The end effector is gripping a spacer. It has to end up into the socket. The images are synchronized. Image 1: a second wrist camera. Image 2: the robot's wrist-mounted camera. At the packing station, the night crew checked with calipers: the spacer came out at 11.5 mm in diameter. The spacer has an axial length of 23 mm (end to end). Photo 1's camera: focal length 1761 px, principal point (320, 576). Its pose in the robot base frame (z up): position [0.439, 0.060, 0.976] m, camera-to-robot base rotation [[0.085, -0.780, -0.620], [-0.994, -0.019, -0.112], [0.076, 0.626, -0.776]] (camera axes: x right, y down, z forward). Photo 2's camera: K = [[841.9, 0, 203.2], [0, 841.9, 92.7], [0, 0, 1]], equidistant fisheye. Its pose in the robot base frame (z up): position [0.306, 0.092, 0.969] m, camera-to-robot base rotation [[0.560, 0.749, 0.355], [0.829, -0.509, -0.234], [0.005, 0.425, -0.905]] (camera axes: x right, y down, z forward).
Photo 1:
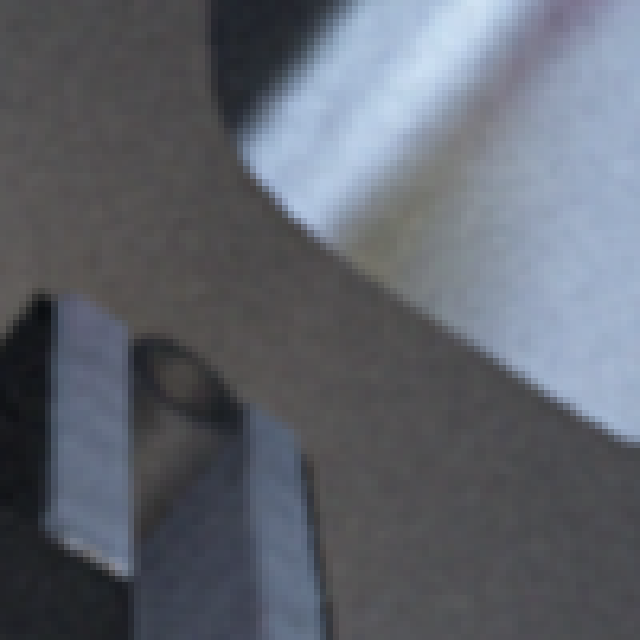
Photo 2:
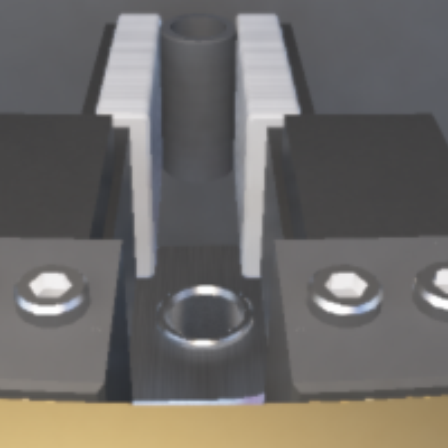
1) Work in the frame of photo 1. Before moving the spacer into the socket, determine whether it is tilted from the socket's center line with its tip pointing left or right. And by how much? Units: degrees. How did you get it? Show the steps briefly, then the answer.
Tip at (189, 385)
10 mm back along its center line: (119, 466)
If it were straight, that would be at (122, 467)
The difference has a component of 3.1 px left
At about 11.86 px/mm, that's 3.1 / 11.86 = 0.3 mm
Its tail end leans asin(0.3 / 10) = 2° that way, so its tip points right
Final answer: Right, 2 deg
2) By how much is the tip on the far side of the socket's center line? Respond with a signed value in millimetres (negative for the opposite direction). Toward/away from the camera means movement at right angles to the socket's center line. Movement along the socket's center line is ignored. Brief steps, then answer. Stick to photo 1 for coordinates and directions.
Photo 1: tip at (189, 385), socket at (384, 190)
Photo 2: tip at (198, 163), socket at (204, 311)
Let g be the gap along the axis, d the offset away from photo 1's camera, and s the offset to the right in photo 1
s ≈ -2.2 mm
In photo 1 it looks 22.3 mm out along the axis: 0.96 g - 0.29 d = 22.3
In photo 2 it looks 23.4 mm out along the axis: 0.77 g + 0.6 d - 0.22 s = 23.4
Solving: g = 25.1 mm, d = 6.0 mm
Final answer: 6.0
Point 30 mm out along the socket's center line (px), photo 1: (155, 469)
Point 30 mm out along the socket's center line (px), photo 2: (198, 156)
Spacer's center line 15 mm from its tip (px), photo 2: (198, 77)
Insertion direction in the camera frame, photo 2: [0.03, 0.90, 0.42]
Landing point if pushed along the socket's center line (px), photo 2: (203, 287)
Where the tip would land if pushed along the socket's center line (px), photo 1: (377, 152)
